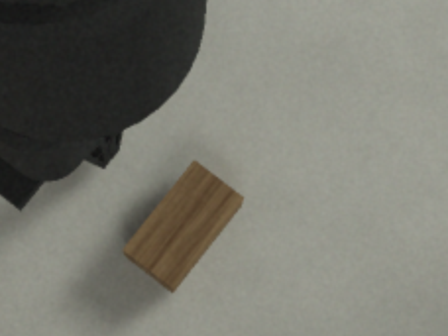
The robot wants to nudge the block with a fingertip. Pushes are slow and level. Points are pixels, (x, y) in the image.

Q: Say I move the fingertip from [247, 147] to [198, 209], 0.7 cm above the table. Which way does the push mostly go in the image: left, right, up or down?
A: down

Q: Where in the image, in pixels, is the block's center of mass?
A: [183, 227]

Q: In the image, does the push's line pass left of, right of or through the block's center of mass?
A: Through it

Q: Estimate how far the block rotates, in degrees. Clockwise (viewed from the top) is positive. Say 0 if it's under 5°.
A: 0
